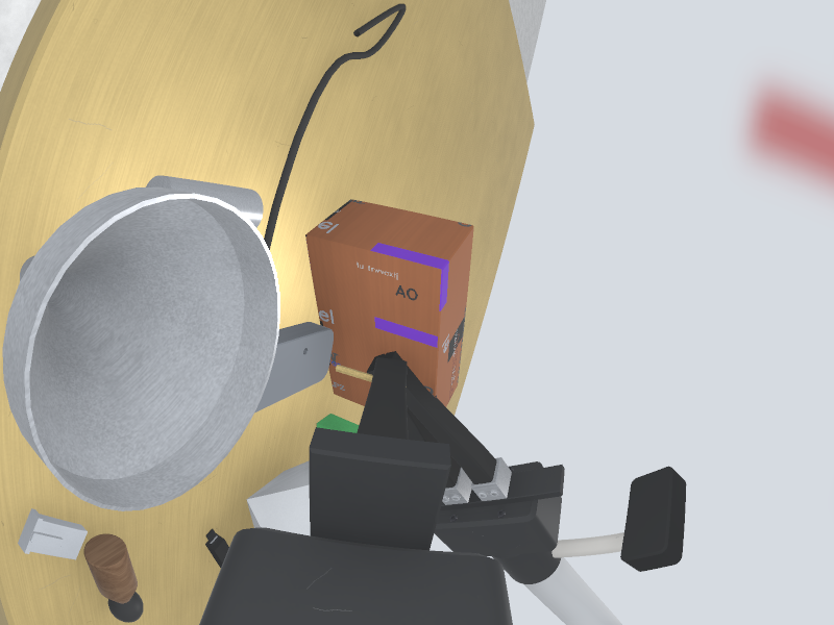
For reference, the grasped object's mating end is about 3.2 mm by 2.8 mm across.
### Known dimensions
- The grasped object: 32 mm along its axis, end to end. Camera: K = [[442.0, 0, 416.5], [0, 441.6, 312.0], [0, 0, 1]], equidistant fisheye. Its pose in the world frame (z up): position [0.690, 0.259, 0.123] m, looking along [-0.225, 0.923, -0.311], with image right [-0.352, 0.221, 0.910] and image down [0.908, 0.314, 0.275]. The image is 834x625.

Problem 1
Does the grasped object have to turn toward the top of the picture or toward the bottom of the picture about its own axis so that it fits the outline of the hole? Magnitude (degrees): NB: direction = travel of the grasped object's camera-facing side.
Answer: Unclear from this view: somewhere between 30° up and 37° down. A closer look or another angle would help.
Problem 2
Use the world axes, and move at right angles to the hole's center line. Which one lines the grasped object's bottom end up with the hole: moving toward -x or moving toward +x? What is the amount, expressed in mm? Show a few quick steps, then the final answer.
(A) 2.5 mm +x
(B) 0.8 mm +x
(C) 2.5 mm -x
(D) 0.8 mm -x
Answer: Move toward the bottom of the picture ≈ -1.9 mm, along [1.00, 0.05, 0.00]
Move away from the viewer ≈ 11.7 mm, along [-0.05, 1.00, 0.00]
x: -1.9 × 1.0 + 11.7 × -0.05 = -2.5 mm
Final answer: C
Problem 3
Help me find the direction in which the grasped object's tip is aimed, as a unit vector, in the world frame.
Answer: [0.07, -0.15, -0.99]
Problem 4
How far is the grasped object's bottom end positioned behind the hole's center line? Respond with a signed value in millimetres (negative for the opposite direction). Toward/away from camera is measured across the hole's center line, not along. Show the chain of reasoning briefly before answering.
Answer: Tip at (336, 367), hole at (305, 351)
Gap along the axis ≈ 24.4 mm
Pushed straight in, it lands at (292, 350)
Its miss has a component of 12.6 px toward the viewer
Scale that way ≈ 1.08 px/mm
Offset = 12.6 / 1.08 = 11.7 mm
Final answer: -11.7
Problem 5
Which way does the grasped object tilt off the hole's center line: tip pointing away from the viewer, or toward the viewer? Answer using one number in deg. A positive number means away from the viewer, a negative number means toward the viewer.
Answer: -9
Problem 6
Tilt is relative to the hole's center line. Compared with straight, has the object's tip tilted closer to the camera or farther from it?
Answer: Closer to the camera.
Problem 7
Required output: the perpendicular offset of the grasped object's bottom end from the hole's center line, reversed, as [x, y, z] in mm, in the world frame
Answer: [-2.5, 11.6, 0.0]
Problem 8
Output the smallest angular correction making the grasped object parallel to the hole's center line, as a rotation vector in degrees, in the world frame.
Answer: [9, 4, 0]
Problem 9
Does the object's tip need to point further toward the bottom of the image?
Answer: No
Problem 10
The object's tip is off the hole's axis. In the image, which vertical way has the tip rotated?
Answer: Down
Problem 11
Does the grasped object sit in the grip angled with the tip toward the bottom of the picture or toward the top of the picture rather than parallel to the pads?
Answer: Up
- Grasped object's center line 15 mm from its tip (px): (368, 377)
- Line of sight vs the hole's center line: 60°
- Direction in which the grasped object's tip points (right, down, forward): [-0.96, -0.25, 0.15]
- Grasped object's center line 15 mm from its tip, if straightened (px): (366, 379)
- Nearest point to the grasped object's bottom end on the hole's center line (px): (348, 367)
